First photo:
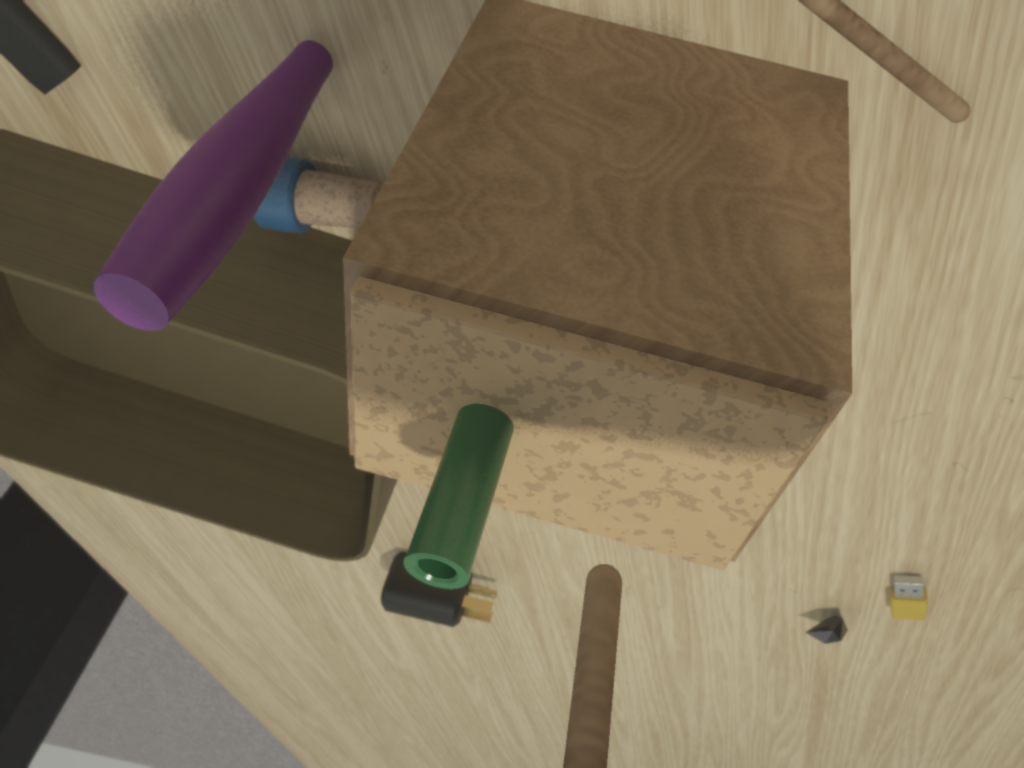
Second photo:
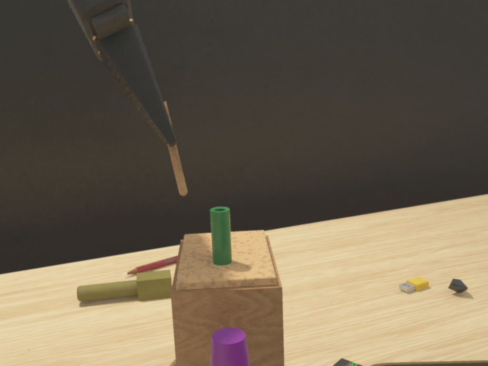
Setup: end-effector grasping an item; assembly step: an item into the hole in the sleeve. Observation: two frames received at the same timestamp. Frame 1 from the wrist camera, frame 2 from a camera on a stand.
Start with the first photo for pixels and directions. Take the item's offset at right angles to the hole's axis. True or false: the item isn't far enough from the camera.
True

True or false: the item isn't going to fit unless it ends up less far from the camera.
False

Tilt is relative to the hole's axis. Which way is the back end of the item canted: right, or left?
It's canted right.

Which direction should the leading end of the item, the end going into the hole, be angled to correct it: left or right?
right

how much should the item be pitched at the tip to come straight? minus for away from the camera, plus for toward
+10°

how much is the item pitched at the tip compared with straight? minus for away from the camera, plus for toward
-10°

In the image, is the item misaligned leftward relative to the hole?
No
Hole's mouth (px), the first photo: [436, 571]
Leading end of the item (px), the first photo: [605, 568]
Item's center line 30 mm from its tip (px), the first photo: [587, 741]
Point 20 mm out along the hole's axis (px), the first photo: [402, 671]
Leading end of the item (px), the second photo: [184, 195]
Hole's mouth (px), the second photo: [219, 209]
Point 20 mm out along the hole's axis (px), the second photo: [218, 179]
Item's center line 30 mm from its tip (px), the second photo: [174, 154]
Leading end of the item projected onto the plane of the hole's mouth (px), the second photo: [184, 200]
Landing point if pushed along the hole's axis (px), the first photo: [608, 551]
